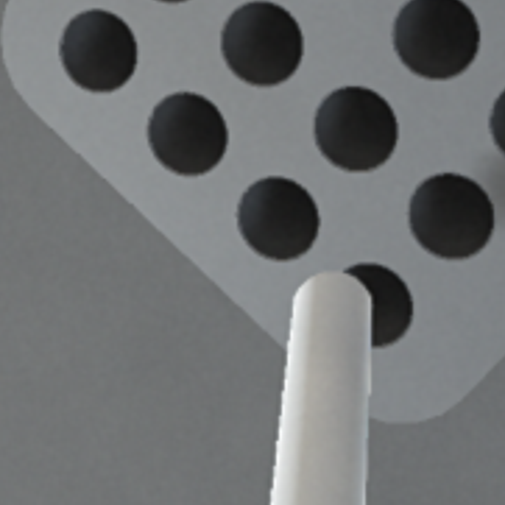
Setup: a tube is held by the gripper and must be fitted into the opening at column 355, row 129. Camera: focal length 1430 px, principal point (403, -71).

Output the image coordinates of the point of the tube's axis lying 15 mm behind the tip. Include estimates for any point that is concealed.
(326, 395)

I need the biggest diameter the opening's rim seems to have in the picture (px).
86

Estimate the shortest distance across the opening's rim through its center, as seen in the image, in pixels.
80

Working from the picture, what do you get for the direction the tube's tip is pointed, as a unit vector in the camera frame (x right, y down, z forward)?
[0.00, -0.38, 0.92]

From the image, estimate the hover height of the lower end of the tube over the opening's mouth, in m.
0.018

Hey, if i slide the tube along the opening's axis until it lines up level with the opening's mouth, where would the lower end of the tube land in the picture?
(377, 247)

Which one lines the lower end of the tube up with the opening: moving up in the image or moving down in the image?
up

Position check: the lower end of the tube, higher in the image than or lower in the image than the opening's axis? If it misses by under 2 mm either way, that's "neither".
lower

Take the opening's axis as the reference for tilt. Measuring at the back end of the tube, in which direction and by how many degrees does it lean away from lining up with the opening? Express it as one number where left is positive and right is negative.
-13°

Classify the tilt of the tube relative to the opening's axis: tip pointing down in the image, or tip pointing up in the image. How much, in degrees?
17° up

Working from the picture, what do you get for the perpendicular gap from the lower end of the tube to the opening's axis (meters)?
0.015
